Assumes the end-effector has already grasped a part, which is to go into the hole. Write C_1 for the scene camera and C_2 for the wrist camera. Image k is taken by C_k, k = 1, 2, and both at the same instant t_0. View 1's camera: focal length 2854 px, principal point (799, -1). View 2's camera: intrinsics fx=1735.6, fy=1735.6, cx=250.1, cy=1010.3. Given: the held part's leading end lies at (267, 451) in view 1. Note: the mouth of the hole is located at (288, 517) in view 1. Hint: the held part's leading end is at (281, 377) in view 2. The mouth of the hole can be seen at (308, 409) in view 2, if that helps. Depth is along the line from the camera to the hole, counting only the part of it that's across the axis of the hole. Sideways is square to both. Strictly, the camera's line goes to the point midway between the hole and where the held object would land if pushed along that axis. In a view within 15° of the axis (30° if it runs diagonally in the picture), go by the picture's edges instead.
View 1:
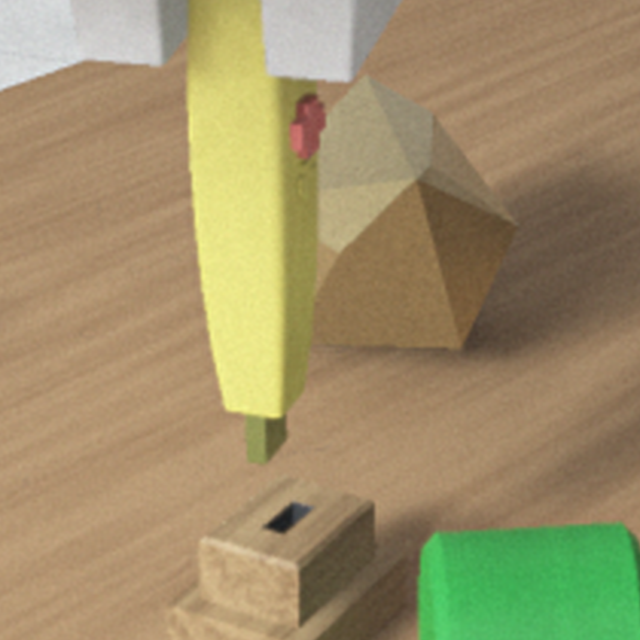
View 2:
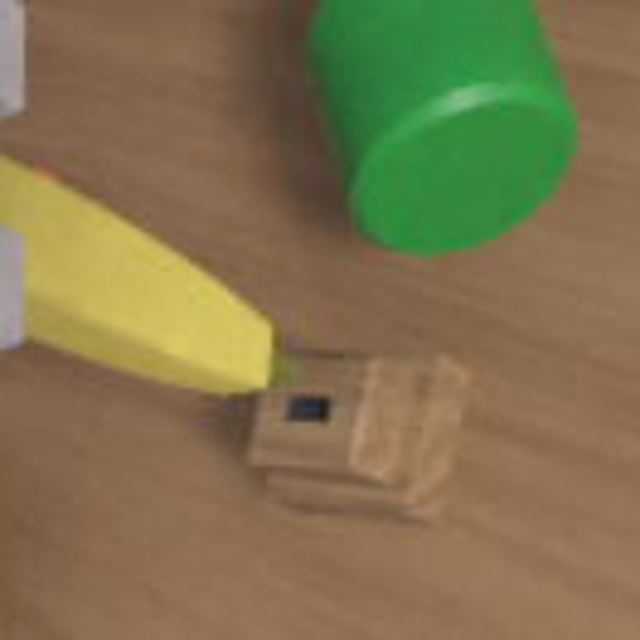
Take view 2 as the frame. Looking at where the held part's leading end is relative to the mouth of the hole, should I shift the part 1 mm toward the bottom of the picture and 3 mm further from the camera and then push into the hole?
Not yet. Twist the part 9° clockwise, as seen from its rear end. Then make that move, and slide it straight in.
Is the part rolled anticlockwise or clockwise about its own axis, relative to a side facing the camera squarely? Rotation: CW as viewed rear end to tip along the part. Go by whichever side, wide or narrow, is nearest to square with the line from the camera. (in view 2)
anticlockwise
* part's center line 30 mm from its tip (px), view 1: (253, 117)
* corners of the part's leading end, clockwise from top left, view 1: (268, 436), (287, 439), (266, 465), (247, 462)
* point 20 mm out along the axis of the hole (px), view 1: (286, 306)
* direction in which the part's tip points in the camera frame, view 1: [-0.03, 0.93, 0.37]
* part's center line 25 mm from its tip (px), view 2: (68, 274)
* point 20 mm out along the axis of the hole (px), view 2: (154, 333)
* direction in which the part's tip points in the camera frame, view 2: [0.62, 0.00, 0.79]
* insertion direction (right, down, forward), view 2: [0.63, 0.03, 0.78]
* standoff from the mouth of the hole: 8 mm
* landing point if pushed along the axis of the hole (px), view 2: (340, 407)
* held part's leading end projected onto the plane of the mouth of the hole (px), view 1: (268, 538)
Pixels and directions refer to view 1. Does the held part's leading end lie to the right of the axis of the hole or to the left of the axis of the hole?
left
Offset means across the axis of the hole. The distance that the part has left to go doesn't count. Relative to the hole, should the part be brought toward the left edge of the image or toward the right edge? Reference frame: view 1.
It should be brought toward the right edge.
